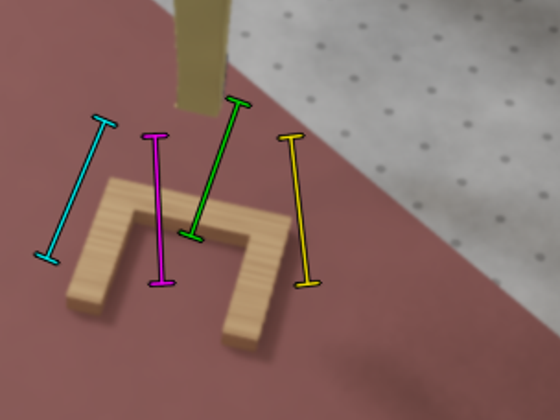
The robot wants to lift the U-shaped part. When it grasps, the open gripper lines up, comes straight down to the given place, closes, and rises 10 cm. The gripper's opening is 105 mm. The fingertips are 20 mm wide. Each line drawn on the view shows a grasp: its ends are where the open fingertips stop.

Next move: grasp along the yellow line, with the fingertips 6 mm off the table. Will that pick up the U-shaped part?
No.
